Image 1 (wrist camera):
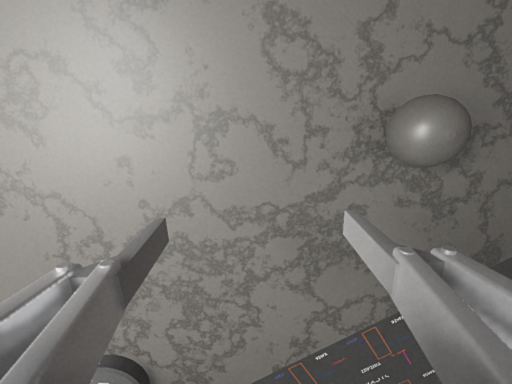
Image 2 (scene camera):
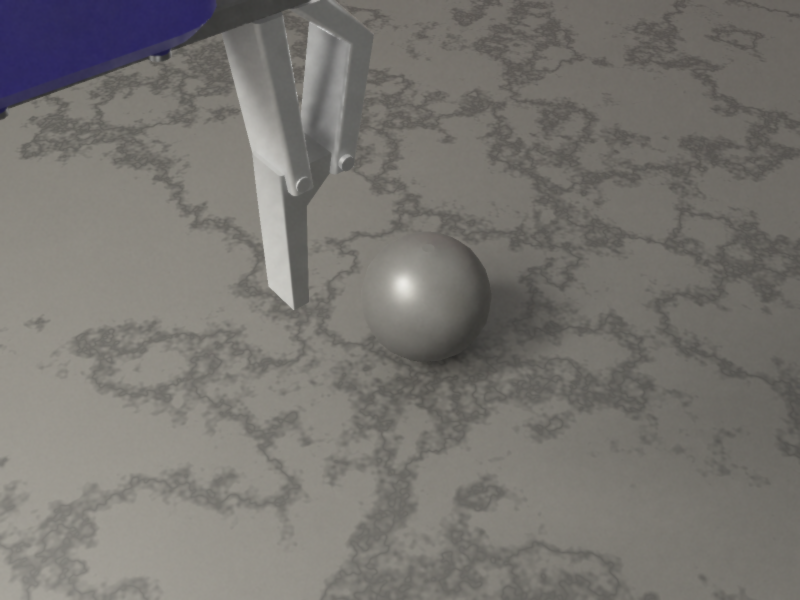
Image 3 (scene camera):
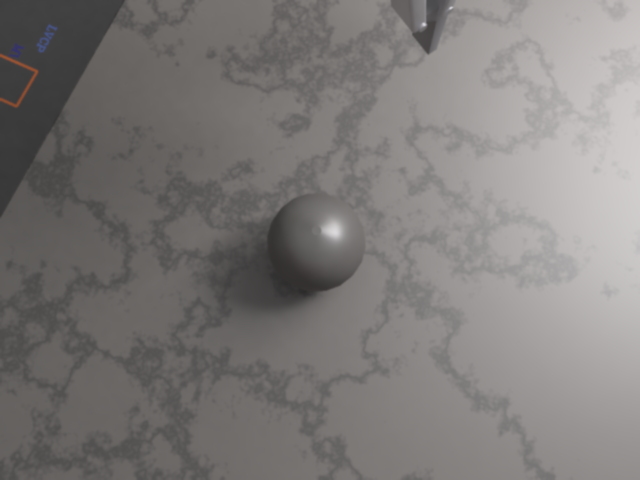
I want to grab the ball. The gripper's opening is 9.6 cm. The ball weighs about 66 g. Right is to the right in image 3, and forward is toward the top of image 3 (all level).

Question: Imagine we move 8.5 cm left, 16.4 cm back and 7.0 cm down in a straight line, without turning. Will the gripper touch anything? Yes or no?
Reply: No
